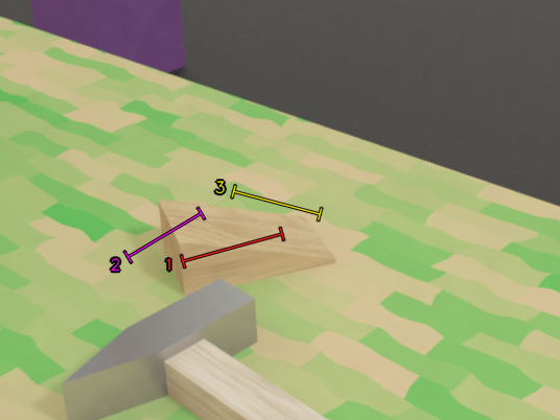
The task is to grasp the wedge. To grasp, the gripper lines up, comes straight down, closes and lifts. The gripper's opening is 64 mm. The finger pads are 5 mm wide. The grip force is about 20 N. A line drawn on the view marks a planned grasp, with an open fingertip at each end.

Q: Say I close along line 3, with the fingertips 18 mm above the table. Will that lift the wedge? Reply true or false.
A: false
